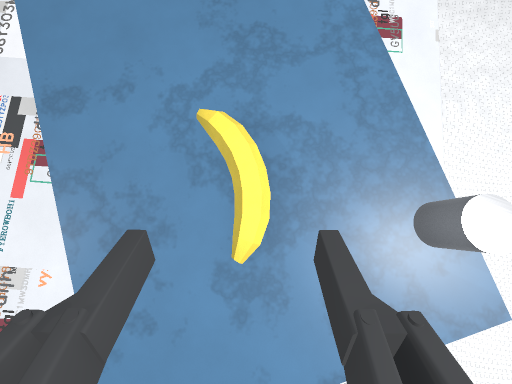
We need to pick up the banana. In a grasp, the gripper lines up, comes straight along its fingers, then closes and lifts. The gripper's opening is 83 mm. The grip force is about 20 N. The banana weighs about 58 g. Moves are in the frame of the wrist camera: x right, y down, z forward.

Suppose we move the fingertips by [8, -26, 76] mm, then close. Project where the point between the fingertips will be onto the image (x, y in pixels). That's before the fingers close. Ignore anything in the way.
[252, 193]

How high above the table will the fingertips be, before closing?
13 mm

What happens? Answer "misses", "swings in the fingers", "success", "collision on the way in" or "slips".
success
